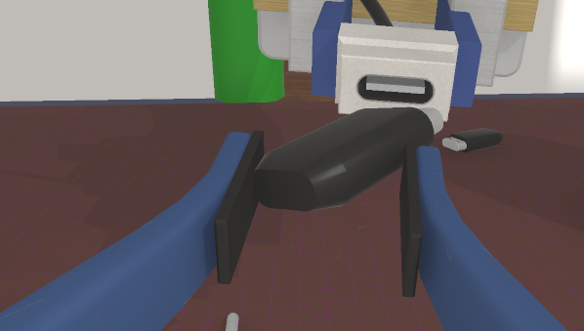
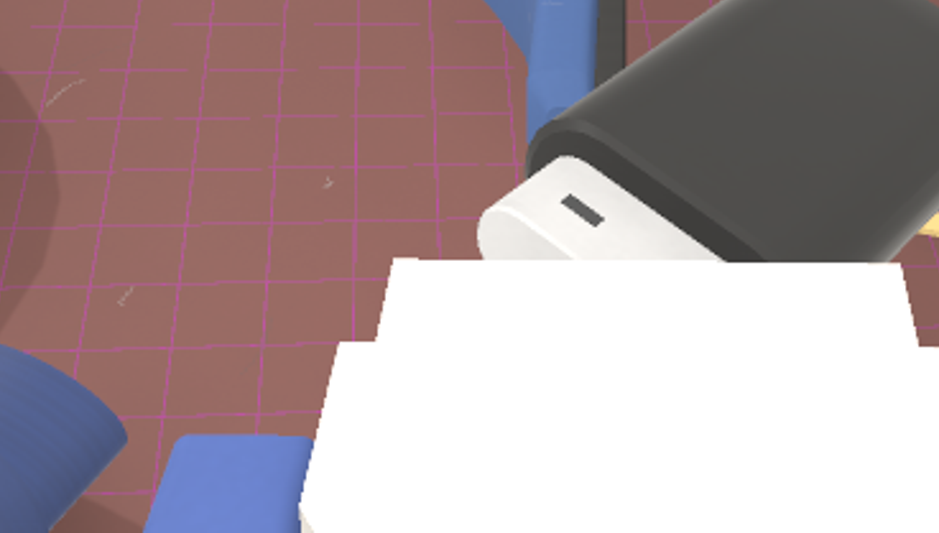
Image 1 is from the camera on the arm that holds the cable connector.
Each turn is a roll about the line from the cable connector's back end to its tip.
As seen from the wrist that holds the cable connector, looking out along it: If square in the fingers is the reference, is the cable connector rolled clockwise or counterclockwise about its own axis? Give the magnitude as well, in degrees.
Counterclockwise, 18°

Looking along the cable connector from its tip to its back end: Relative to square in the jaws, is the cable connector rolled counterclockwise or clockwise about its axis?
Clockwise

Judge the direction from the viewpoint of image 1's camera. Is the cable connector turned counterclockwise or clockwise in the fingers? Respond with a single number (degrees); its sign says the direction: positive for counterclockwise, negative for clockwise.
18

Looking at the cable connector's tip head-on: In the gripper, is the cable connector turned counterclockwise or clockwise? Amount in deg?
Clockwise, 18°
